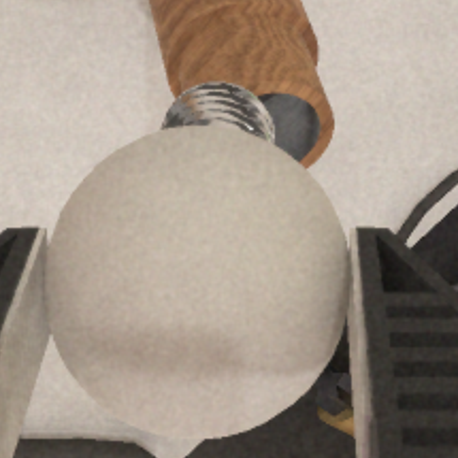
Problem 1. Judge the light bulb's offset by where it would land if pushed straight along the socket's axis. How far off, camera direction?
8.4 mm too close to the camera.
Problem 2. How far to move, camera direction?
8.4 mm away from the camera.
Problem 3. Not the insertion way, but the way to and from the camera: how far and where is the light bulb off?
8.4 mm too close to the camera
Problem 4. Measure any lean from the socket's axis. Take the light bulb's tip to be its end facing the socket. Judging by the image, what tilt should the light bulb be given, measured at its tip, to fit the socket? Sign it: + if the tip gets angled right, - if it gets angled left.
-10°
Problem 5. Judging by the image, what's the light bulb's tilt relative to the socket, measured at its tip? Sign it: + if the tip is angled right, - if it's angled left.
10°
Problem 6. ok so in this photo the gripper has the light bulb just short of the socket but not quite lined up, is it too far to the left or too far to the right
too far to the left
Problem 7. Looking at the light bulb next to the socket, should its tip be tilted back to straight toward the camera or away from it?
Its tip should be tilted back toward the camera.
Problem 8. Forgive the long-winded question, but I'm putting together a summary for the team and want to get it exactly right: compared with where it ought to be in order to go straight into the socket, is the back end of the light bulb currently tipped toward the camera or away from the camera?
Toward
